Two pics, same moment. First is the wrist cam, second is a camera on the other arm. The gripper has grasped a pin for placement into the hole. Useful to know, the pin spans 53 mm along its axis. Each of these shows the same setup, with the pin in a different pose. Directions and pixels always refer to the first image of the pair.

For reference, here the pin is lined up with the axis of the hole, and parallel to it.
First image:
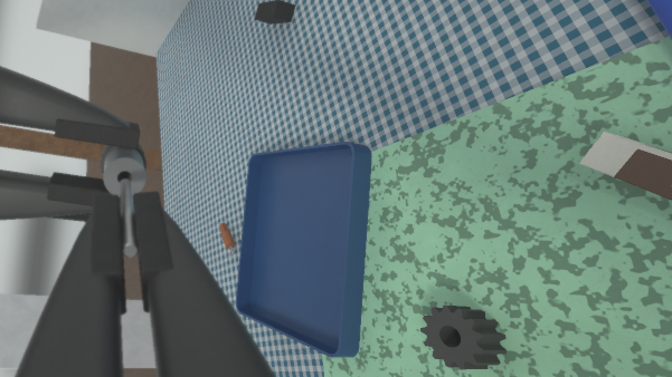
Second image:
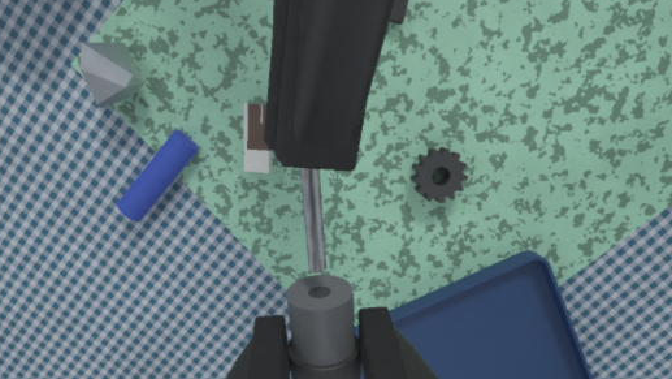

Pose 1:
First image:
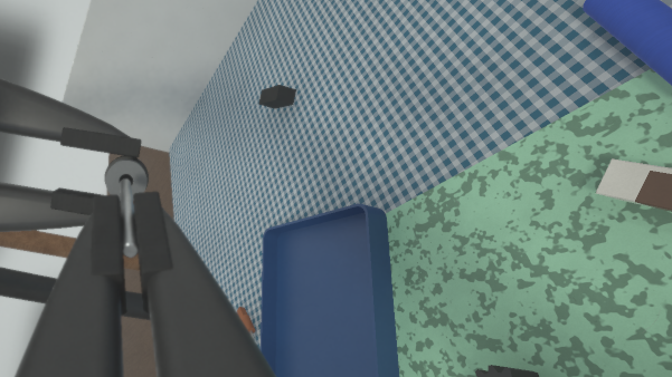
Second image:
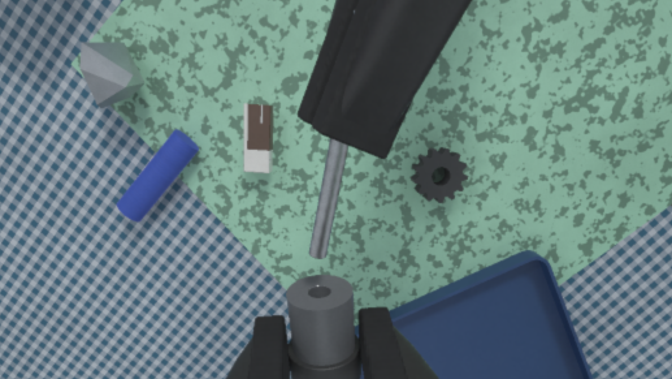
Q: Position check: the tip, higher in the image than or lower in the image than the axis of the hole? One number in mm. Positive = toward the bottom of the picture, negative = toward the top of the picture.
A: 0

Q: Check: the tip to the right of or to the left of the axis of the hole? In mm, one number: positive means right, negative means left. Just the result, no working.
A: 0

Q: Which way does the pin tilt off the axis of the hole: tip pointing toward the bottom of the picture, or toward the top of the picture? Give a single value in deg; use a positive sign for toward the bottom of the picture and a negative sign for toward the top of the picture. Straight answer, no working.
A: -15

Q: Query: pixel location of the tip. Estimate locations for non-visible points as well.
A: (125, 183)
